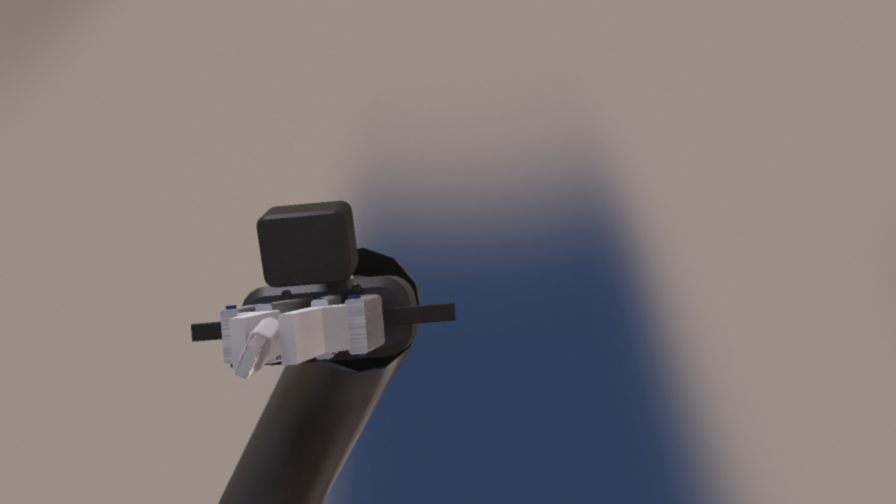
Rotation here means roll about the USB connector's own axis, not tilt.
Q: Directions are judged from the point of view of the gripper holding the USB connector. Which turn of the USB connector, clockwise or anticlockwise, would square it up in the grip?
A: Clockwise
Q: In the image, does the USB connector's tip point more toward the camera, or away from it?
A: Toward
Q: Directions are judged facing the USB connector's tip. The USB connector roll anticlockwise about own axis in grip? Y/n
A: No
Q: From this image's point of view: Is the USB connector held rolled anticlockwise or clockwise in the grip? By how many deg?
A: Clockwise, 31°
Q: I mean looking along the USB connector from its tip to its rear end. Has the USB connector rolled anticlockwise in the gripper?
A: No
